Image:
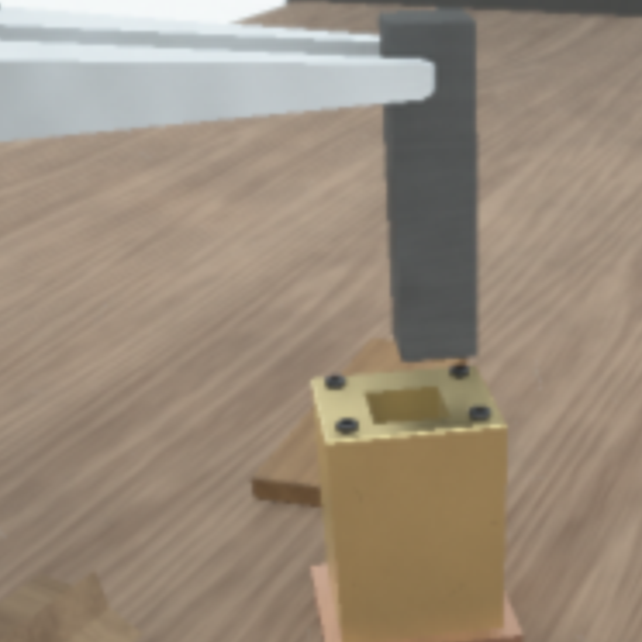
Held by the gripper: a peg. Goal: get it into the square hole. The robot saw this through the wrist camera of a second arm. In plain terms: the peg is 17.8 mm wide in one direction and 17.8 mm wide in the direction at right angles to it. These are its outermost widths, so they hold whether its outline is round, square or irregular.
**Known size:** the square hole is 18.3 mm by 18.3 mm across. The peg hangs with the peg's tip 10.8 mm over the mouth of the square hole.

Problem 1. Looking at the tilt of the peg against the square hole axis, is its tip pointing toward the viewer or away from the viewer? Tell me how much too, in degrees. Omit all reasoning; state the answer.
toward, 2°
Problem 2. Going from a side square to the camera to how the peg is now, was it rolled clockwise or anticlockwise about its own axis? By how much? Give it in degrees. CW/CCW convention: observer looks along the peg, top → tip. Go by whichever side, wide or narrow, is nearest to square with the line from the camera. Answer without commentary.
anticlockwise, 8°
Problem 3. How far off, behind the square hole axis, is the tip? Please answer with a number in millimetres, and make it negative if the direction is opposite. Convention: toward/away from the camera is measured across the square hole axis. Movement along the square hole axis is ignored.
8
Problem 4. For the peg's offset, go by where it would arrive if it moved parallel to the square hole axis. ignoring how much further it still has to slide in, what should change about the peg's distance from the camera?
make it closer
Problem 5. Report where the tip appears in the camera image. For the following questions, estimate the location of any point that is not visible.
[434, 347]
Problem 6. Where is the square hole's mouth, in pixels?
[406, 404]
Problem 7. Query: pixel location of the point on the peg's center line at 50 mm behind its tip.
[428, 118]
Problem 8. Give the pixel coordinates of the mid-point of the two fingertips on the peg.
[437, 68]
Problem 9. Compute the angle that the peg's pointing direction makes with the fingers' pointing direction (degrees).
90°
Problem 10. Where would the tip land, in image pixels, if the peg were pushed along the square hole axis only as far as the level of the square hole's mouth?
[434, 390]
